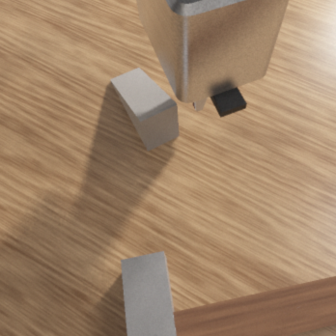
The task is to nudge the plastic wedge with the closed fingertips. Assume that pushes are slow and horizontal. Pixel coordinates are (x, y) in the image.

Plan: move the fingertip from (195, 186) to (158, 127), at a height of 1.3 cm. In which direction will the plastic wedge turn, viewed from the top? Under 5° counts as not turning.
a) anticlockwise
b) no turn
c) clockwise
b
